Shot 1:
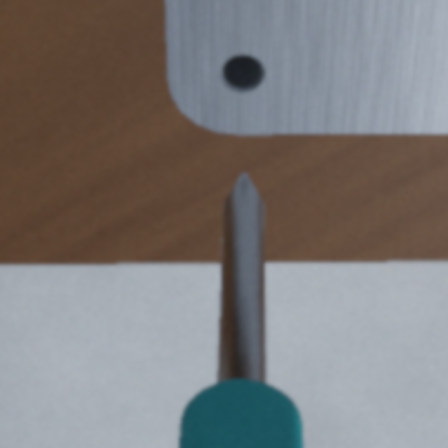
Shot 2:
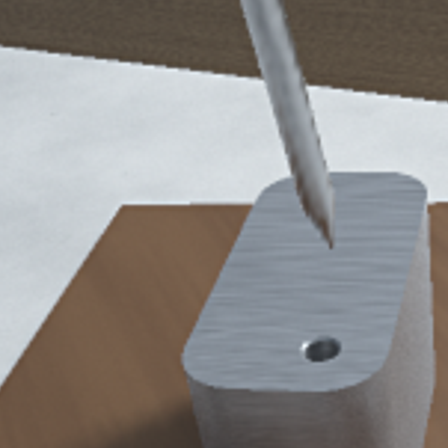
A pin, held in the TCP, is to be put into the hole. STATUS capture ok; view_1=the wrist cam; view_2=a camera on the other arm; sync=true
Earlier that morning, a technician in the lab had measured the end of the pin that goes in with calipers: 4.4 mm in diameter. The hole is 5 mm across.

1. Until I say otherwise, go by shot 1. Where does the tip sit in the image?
(244, 174)

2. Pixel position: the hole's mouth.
(242, 73)

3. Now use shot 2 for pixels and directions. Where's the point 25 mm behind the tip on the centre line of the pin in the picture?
(278, 58)

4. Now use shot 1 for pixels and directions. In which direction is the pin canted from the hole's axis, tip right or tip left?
right

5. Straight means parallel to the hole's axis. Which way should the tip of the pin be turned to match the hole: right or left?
Left

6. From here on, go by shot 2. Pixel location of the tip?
(330, 247)

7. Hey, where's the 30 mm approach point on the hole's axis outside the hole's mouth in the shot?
(294, 146)

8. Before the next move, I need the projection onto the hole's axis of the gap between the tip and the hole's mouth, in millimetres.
16.3 mm

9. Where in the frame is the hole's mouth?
(321, 349)

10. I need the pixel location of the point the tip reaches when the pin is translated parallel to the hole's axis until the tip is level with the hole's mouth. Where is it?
(342, 350)

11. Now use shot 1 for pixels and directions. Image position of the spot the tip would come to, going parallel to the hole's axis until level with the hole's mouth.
(240, 93)

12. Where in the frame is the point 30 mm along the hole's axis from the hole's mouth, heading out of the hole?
(249, 236)

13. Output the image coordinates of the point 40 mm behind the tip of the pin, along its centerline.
(241, 433)

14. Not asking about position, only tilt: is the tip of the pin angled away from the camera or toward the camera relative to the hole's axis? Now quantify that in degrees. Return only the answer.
away, 8 deg

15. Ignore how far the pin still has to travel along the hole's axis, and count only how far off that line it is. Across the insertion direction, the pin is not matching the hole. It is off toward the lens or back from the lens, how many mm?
Back from the lens, 3.0 mm.

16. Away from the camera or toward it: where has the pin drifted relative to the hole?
Away from it

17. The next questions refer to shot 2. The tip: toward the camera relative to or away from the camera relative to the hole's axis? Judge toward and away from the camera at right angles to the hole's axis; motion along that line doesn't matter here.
toward
